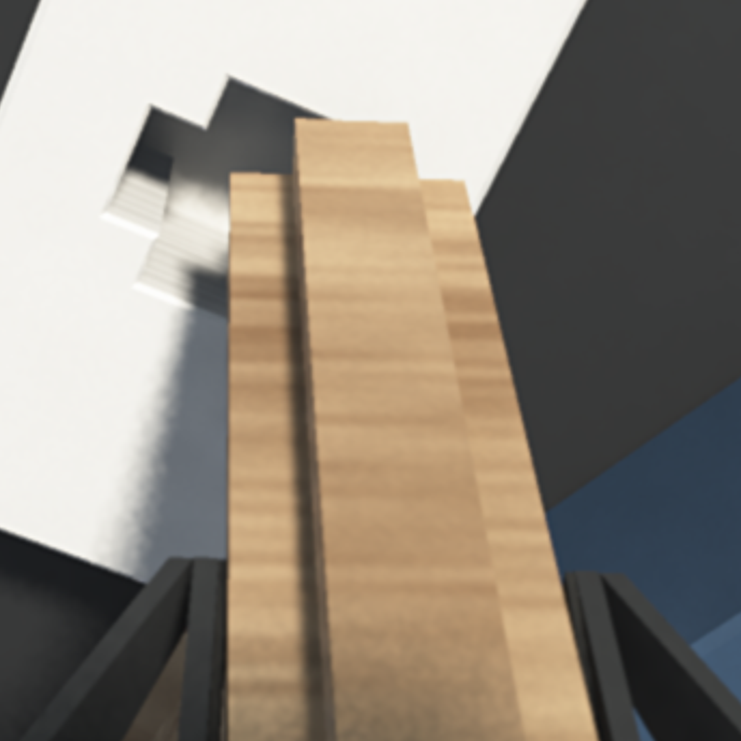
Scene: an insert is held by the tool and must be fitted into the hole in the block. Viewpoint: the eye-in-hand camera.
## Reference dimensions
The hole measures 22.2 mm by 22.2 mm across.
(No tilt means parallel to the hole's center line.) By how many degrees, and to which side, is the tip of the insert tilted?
1.8° to the left
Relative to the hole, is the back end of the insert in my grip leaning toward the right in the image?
Yes
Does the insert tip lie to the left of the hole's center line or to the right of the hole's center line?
right
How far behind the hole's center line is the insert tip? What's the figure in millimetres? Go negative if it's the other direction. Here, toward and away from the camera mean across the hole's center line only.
-2
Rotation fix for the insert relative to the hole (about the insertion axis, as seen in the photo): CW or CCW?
CW
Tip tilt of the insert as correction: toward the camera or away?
As correction, the tip should be tilted 7.9° away from the camera.
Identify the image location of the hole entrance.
[237, 207]
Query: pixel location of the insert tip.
[344, 222]
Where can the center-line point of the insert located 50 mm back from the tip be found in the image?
[385, 596]
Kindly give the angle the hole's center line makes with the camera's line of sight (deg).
20.9 degrees
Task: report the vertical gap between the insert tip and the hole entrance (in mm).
8 mm
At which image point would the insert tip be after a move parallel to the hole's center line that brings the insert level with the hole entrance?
[342, 191]
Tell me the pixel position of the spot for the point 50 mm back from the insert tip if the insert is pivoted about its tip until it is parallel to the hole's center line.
[364, 509]
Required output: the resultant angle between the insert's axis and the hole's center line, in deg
8.1 degrees
